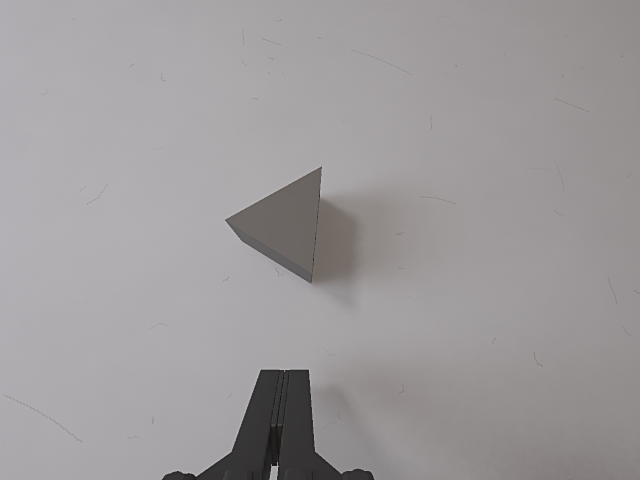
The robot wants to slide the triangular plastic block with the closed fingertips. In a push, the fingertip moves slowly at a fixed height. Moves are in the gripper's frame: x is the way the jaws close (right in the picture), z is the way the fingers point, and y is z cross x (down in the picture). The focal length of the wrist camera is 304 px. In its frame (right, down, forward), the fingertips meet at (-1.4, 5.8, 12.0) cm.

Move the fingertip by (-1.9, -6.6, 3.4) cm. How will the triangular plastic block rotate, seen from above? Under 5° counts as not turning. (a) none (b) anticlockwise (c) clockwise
c

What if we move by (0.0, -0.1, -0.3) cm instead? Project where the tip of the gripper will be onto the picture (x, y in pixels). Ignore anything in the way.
(284, 390)

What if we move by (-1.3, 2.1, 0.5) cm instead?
(256, 421)
